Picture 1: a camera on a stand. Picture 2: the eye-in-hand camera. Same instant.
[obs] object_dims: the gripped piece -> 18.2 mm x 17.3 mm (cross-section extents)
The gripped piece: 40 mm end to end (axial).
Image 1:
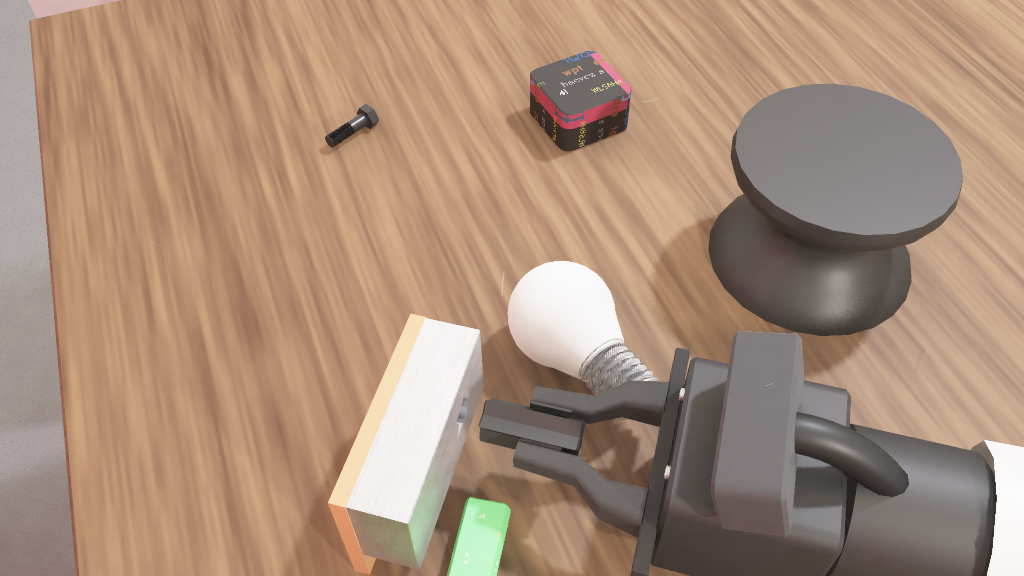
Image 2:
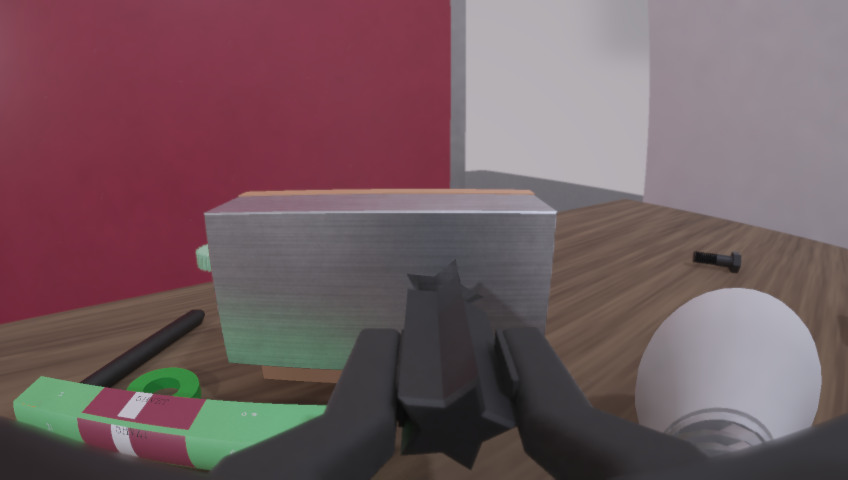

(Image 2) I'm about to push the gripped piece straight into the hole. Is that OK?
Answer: Yes. It's lined up and straight, so guide it straight in.
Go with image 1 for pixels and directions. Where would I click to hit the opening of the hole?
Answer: (463, 412)
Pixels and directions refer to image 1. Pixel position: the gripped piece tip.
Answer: (483, 417)
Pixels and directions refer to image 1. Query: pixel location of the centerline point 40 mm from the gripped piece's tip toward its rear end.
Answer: (580, 440)
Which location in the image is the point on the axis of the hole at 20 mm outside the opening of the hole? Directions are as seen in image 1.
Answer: (510, 424)
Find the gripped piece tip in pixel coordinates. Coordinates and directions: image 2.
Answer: (443, 311)
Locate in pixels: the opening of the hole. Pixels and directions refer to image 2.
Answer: (441, 297)
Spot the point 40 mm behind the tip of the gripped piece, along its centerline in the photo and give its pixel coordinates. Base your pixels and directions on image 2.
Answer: (454, 429)
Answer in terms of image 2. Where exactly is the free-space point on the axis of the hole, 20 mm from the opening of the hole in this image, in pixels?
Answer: (445, 336)
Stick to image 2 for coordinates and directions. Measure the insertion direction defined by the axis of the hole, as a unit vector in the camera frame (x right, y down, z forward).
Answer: [0.00, -0.27, 0.96]
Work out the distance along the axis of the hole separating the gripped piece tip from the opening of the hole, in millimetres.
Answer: 8.6 mm
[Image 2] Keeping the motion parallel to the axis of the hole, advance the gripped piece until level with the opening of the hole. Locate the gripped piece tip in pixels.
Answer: (441, 296)
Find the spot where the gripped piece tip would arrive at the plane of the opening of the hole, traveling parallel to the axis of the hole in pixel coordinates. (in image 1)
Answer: (463, 412)
